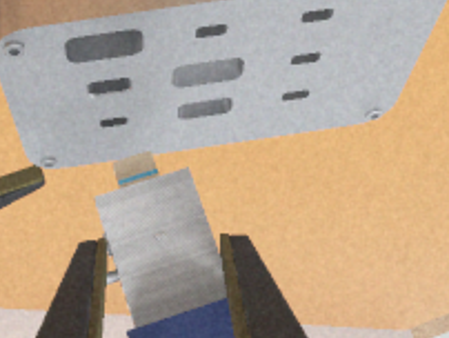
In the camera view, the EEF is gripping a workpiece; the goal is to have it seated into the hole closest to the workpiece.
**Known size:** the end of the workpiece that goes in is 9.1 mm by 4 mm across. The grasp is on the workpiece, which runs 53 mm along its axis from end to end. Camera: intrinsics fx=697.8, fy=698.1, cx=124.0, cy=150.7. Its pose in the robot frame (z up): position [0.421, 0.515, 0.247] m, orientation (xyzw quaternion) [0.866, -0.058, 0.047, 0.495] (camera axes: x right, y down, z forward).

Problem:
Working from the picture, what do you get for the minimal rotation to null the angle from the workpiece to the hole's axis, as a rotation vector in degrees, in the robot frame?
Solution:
[-16, -10, 0]
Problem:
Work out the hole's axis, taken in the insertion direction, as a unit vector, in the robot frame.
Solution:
[0.00, 0.00, -1.00]
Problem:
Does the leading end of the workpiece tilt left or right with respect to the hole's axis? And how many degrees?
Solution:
9.0 degrees left
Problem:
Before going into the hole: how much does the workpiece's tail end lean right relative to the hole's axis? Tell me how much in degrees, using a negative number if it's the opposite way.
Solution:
9.0
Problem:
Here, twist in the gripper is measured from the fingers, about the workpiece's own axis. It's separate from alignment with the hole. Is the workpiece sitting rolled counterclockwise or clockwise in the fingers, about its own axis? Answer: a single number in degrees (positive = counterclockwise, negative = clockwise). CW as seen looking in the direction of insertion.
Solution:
-4.2
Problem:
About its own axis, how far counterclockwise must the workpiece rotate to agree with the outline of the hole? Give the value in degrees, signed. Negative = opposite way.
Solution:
0.0
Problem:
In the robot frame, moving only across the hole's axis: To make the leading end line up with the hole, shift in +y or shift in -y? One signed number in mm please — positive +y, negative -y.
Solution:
-4
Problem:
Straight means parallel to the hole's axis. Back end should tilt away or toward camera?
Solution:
toward
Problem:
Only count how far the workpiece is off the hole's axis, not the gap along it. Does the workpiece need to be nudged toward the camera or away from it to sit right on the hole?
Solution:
Away from it
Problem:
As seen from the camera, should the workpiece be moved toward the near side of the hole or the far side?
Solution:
far
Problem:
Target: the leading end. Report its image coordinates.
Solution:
(131, 158)
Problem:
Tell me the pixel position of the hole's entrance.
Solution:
(109, 87)
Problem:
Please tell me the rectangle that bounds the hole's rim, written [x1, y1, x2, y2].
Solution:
[87, 77, 131, 96]
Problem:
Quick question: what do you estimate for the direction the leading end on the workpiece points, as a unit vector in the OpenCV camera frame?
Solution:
[-0.31, -0.92, 0.23]
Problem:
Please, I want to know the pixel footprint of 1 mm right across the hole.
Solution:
4.1
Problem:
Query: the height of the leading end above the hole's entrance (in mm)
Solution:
23
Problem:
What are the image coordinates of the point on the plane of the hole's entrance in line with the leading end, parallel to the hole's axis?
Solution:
(117, 75)
